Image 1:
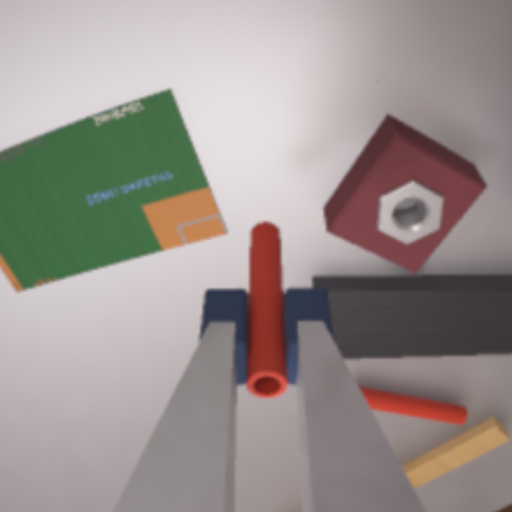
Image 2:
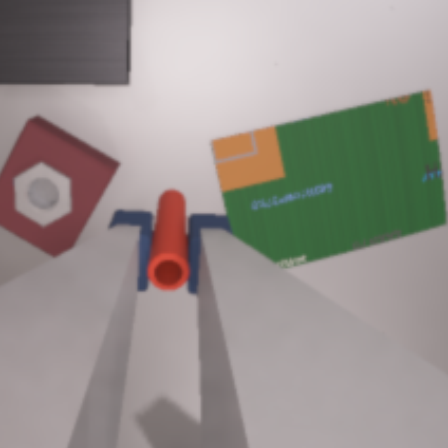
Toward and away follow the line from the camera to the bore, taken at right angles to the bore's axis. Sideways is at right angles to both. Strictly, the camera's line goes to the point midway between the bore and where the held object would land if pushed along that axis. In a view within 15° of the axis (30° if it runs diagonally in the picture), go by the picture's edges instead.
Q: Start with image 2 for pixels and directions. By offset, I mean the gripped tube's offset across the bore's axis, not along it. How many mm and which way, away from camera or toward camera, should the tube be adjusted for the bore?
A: 21 mm away from the camera.

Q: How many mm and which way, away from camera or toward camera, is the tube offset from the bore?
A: 21 mm toward the camera.

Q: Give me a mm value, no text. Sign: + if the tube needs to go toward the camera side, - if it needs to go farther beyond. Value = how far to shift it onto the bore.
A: -21

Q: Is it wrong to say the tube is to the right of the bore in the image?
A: No

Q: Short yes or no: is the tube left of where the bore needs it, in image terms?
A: No
